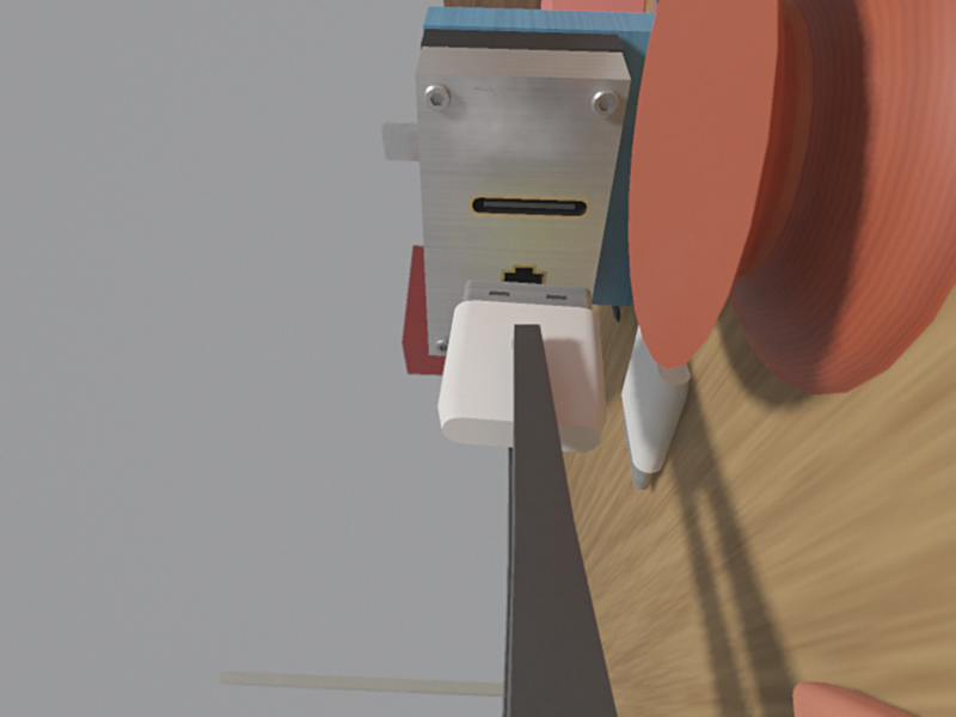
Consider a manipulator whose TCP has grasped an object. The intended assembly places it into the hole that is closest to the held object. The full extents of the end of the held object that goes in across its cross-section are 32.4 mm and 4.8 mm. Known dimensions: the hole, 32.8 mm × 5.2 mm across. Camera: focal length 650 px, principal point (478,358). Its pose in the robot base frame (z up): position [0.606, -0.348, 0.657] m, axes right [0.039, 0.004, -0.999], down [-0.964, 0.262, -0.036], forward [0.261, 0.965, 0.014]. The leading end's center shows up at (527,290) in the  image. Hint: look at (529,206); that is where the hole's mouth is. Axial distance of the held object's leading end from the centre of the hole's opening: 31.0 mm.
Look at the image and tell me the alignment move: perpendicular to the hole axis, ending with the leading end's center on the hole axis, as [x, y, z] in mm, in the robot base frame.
[2.9, -4.9, -0.7]
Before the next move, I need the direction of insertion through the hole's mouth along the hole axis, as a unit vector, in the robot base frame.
[0.86, 0.51, 0.00]
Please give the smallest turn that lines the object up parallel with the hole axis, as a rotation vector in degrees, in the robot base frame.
[1, -2, -1]
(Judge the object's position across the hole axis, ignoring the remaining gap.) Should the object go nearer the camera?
Yes
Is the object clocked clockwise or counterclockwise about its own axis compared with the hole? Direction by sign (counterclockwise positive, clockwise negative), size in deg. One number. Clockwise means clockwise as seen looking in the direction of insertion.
0
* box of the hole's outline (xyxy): [472, 196, 587, 216]
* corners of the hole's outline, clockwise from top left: (472,196), (587,200), (585,216), (472,213)
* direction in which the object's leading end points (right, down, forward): [0.09, -0.69, 0.72]
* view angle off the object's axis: 38°
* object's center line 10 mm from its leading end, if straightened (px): (528,315)
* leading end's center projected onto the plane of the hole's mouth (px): (525,224)
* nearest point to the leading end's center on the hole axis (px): (532,272)
